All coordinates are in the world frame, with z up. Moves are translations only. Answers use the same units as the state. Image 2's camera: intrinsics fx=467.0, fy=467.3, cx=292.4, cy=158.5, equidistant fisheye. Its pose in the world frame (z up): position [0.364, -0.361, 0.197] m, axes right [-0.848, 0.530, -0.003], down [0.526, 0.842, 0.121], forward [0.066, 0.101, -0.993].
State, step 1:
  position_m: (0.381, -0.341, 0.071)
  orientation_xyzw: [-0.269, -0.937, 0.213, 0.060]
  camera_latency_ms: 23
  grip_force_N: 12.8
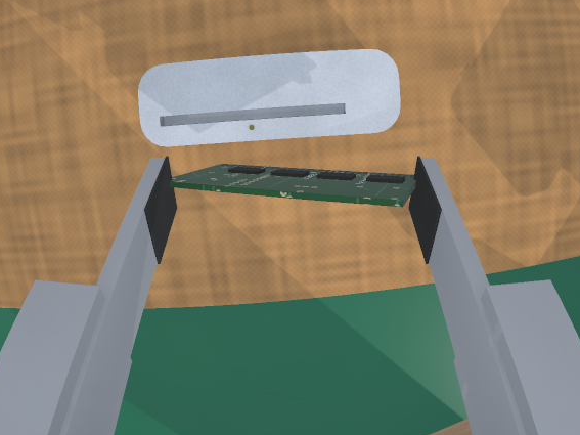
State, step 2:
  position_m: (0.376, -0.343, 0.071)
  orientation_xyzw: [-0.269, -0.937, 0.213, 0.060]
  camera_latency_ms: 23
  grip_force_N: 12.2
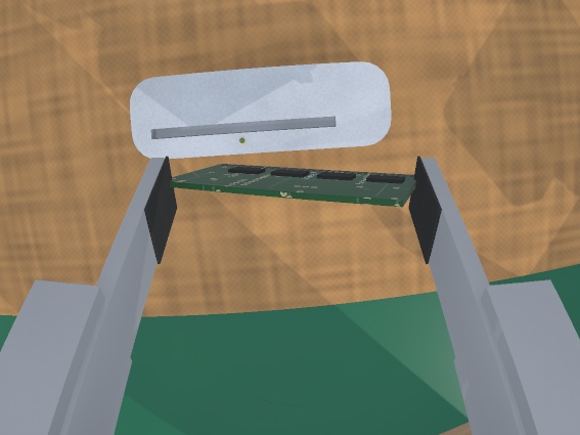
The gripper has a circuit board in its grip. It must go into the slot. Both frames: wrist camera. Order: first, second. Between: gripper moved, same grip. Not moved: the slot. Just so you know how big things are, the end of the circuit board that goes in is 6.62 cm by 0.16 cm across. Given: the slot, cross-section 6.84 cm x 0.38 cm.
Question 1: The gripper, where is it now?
(0.376, -0.343, 0.071)
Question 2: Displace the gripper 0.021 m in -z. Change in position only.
(0.000, 0.000, -0.021)
